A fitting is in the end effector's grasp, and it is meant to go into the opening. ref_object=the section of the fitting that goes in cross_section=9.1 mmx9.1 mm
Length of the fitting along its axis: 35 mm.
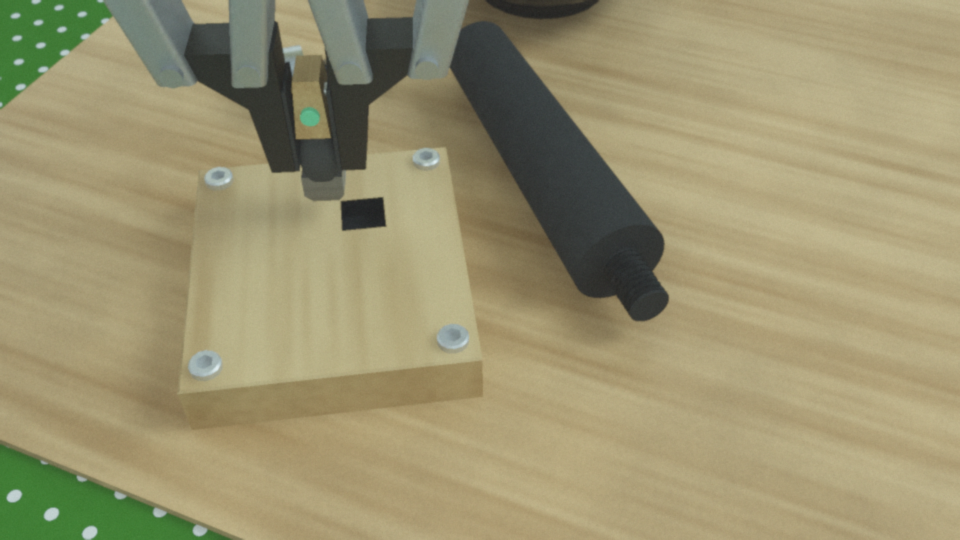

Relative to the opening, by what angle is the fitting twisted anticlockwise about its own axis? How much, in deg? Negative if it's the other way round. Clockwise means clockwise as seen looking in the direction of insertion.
-5.2

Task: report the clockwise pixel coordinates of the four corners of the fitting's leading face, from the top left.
(315, 183), (340, 182), (339, 200), (313, 201)

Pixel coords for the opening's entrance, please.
(363, 213)

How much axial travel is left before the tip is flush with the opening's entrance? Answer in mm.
6.3 mm

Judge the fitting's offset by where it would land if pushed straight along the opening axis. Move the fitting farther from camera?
No

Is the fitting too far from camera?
Yes

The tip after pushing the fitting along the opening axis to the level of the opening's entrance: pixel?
(330, 211)

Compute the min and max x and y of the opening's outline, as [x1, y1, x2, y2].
[340, 196, 386, 231]

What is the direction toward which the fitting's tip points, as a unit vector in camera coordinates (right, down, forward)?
[0.01, 0.68, 0.73]

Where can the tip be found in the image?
(327, 192)
